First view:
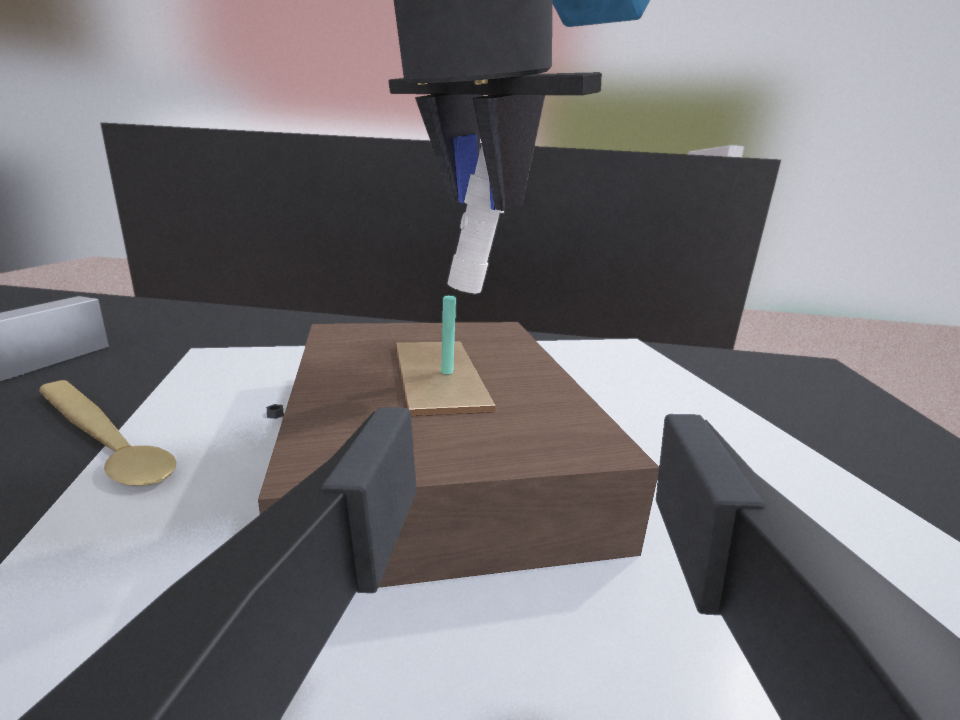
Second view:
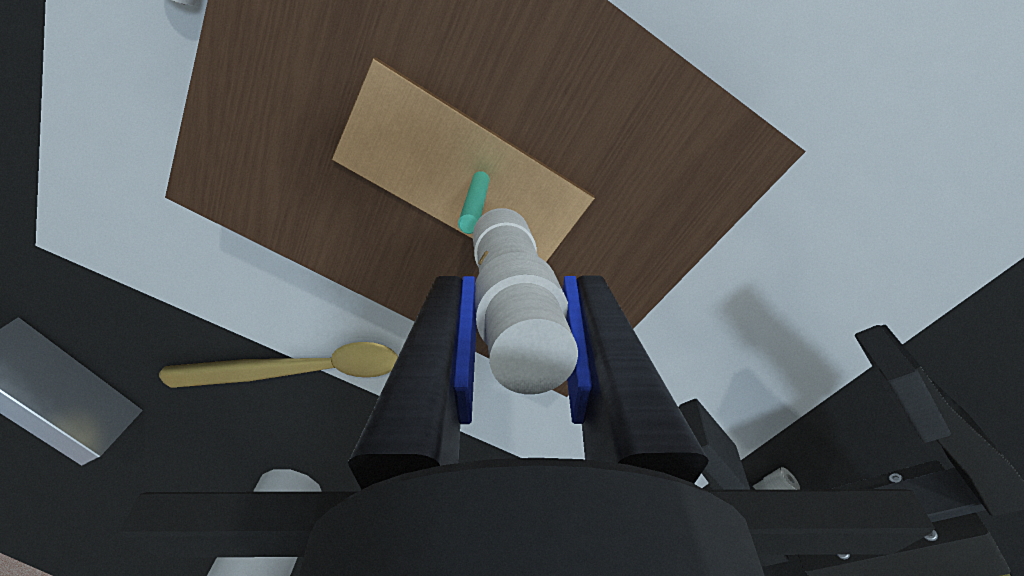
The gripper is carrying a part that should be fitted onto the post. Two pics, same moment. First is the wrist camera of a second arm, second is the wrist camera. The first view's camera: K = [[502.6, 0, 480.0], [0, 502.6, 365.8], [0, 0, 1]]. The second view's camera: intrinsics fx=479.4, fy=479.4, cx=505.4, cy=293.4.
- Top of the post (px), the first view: (449, 296)
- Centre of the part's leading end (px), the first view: (464, 287)
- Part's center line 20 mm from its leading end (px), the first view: (474, 246)
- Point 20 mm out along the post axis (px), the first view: (450, 256)
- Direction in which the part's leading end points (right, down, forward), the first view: [-0.25, 0.90, 0.37]
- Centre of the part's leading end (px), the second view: (501, 235)
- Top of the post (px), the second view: (468, 225)
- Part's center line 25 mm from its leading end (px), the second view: (509, 268)
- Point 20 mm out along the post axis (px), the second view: (459, 256)
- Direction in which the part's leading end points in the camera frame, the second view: [-0.09, -0.43, 0.90]
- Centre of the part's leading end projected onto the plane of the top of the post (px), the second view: (502, 225)
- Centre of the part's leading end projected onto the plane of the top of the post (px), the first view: (463, 301)
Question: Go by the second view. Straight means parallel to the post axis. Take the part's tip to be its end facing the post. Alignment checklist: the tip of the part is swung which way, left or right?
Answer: left
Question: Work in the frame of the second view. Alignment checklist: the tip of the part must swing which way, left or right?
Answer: right
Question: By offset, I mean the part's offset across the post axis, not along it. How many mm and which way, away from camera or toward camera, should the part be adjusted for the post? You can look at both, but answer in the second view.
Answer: 2 mm away from the camera.
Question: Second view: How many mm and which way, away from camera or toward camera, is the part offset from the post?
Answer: 2 mm toward the camera.
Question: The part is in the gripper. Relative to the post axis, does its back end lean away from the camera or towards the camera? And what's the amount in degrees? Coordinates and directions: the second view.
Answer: 9.0° towards
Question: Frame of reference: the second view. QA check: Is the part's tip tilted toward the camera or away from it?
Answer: The tip is tilted 9.0° away from the camera.
